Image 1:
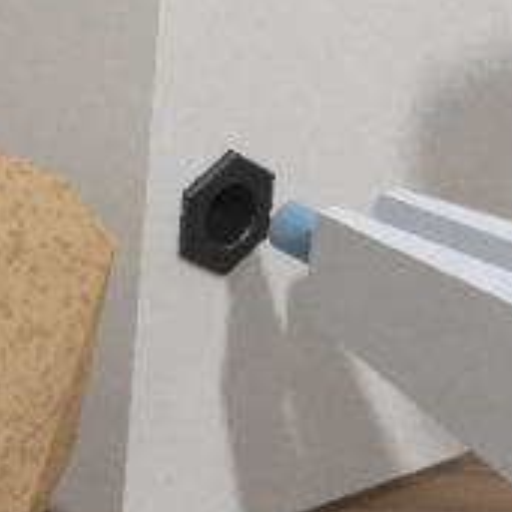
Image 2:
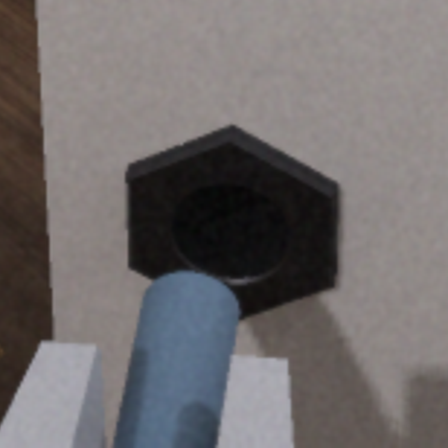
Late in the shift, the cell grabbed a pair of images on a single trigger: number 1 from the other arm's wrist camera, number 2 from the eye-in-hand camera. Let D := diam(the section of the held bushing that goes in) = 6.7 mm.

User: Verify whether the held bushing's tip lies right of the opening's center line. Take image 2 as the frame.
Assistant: No
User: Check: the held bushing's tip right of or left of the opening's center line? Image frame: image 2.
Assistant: Left
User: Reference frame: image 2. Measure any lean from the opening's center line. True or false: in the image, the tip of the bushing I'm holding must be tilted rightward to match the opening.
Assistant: True
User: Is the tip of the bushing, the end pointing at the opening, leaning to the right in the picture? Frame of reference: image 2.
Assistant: No
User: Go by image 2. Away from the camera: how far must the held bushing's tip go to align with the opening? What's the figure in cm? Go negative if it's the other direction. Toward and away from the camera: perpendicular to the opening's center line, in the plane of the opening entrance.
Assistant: 0.29
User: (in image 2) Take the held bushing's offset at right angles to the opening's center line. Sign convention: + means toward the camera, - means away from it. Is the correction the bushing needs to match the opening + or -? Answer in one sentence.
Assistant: The correction is -.
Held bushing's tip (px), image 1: (286, 224)
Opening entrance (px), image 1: (231, 216)
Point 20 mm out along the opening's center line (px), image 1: (335, 268)
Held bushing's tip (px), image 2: (190, 308)
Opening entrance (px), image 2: (230, 234)
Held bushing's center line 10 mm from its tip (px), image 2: (170, 423)
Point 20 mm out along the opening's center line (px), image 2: (185, 439)
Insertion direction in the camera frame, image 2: [0.13, -0.45, 0.88]
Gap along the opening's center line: 1.15 cm
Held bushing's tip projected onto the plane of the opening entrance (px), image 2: (215, 199)
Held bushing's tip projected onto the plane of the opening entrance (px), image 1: (227, 195)
